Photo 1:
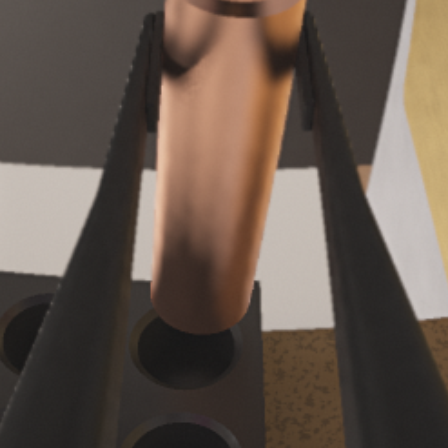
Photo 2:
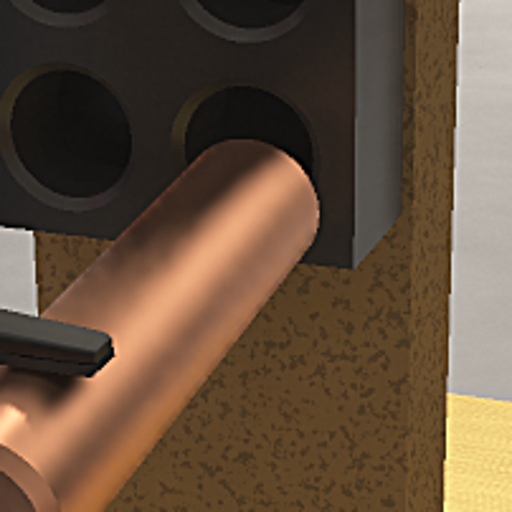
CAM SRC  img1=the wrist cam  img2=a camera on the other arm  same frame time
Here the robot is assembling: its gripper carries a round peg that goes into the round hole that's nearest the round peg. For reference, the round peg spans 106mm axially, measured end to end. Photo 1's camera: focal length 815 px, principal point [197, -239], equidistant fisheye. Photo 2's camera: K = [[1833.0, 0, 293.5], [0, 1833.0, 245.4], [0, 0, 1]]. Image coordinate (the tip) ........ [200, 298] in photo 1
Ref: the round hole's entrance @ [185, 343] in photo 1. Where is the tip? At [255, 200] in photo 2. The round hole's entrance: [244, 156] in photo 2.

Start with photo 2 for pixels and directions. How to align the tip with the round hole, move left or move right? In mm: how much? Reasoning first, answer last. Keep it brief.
Tip at [255, 200], round hole at [244, 156]
Gap along the axis ≈ 12.8 mm
Pushed straight in, it lands at [279, 179]
Its miss has a component of 34.8 px right
Scale that way ≈ 5.14 px/mm
Offset = 34.8 / 5.14 = 6.8 mm
Final answer: left, 6.8 mm
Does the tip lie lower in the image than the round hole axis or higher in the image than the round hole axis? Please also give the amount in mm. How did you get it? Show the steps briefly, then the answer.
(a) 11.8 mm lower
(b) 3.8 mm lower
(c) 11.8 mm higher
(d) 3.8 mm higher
Tip at [255, 200], round hole at [244, 156]
Gap along the axis ≈ 12.8 mm
Pushed straight in, it lands at [279, 179]
Its miss has a component of 19.7 px down in the image
Scale that way ≈ 5.18 px/mm
Offset = 19.7 / 5.18 = 3.8 mm
Final answer: b
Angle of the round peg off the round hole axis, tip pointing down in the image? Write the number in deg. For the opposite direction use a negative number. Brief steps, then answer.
Tip at [255, 200]
50 mm back along its center line: [142, 328]
If it were straight, that would be at [142, 301]
The difference has a component of 27.3 px down in the image
At about 6.01 px/mm, that's 27.3 / 6.01 = 4.5 mm
Its back end leans asin(4.5 / 50) = 5° that way, so its tip points up in the image
Final answer: -5
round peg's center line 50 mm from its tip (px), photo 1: [215, 175]
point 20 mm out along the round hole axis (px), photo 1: [182, 304]
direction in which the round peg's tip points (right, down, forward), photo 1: [-0.06, 0.94, 0.33]
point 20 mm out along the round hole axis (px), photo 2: [204, 188]
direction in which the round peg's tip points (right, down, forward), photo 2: [0.33, -0.41, 0.85]
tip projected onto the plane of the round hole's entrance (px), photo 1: [201, 322]
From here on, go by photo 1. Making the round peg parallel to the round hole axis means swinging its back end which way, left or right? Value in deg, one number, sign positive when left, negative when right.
+5
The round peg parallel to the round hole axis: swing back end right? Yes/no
no
